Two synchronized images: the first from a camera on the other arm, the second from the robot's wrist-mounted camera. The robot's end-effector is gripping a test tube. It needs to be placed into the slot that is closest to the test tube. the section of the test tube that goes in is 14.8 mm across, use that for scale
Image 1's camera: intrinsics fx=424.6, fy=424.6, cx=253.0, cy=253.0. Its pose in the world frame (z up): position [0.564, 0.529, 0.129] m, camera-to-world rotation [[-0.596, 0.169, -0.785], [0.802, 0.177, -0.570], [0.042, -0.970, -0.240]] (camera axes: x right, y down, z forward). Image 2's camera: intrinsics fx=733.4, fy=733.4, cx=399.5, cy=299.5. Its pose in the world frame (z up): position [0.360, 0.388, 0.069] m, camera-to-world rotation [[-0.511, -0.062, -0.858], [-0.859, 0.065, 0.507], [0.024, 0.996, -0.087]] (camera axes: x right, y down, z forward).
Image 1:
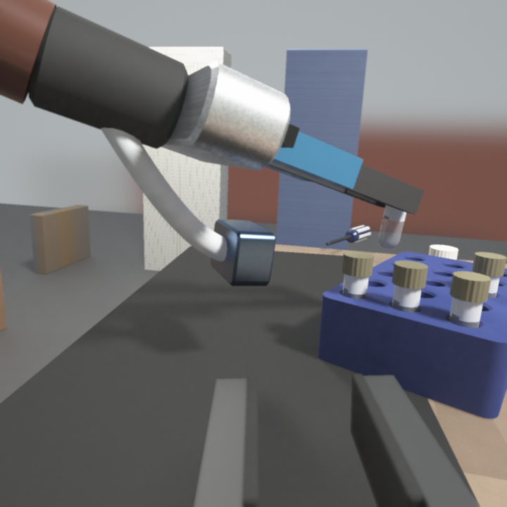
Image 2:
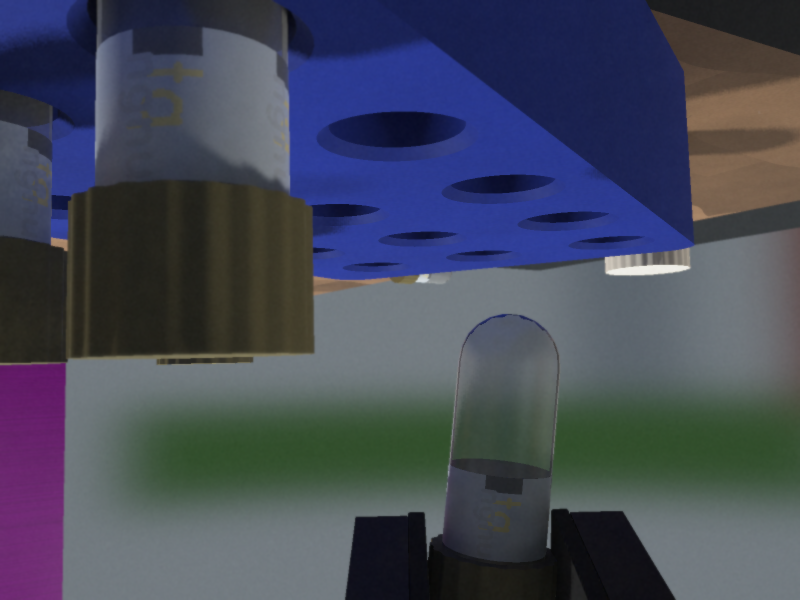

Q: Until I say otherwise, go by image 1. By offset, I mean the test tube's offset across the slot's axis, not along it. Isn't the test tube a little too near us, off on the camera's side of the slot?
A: Yes
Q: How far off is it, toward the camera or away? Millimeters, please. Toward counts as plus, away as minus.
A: +3.4 mm
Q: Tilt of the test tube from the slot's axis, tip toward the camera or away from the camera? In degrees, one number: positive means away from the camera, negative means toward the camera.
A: 4
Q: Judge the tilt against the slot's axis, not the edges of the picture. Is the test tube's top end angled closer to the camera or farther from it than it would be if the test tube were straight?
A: It's angled closer to the camera.
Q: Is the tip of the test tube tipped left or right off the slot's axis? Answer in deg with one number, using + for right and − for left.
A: -6
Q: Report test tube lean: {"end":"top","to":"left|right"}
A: {"end":"top","to":"right"}
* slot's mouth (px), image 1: [389, 273]
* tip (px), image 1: [386, 247]
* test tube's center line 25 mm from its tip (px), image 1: [394, 215]
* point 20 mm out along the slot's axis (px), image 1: [392, 247]
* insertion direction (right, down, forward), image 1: [-0.04, 0.97, 0.24]
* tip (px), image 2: [513, 314]
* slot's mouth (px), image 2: [502, 190]
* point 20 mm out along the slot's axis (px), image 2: [507, 318]
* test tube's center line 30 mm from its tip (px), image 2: [495, 521]
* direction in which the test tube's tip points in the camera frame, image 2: [0.09, -0.99, 0.05]
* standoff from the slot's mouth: 19.8 mm
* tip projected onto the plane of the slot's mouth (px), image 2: [508, 182]
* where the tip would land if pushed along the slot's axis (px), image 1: [383, 273]
